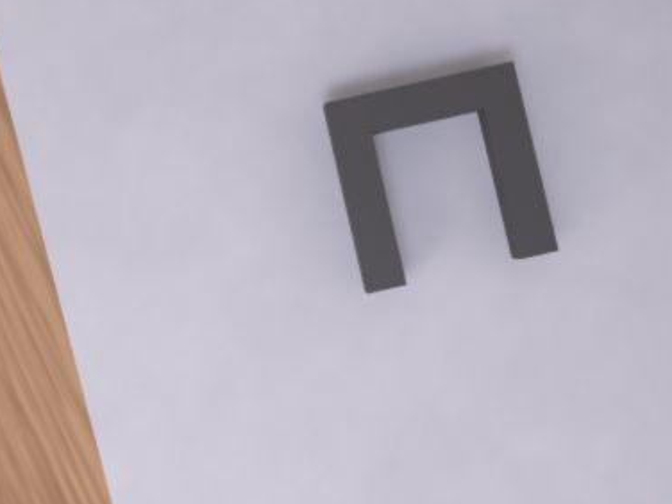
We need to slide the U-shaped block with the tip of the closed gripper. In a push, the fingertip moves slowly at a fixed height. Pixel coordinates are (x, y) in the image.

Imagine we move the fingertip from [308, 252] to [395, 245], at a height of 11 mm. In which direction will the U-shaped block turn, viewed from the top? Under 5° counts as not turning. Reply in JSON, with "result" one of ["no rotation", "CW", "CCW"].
{"result": "CCW"}
